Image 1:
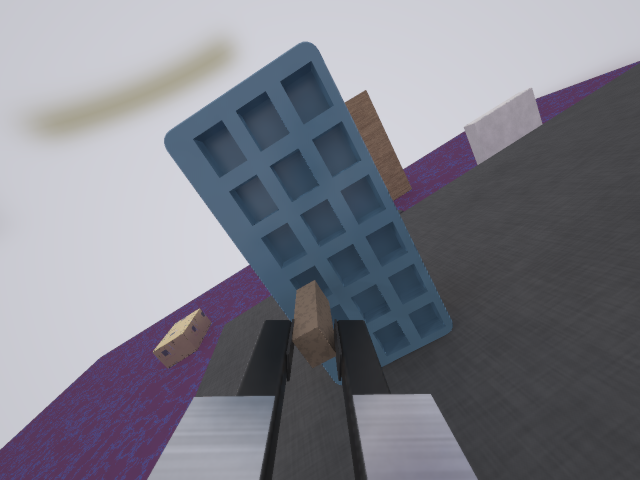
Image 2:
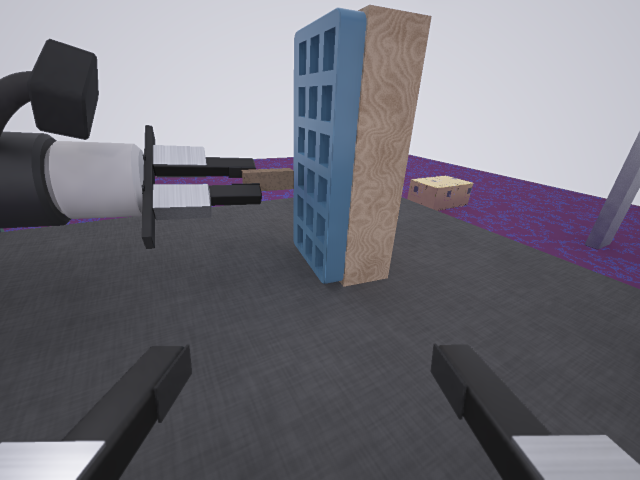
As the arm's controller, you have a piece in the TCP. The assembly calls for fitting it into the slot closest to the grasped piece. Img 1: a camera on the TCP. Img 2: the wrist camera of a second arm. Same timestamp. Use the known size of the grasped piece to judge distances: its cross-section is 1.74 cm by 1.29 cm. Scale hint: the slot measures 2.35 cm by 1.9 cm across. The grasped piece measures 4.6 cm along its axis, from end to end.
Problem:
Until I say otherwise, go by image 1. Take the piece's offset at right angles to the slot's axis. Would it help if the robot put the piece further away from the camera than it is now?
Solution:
No

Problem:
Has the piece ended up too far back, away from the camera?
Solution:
Yes

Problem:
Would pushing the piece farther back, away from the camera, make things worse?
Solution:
Yes

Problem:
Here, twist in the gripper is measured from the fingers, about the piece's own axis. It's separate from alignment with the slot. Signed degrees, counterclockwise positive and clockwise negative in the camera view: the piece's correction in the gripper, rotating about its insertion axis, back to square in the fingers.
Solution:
-31°

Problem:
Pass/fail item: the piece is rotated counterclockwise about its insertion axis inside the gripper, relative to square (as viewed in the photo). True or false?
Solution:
True
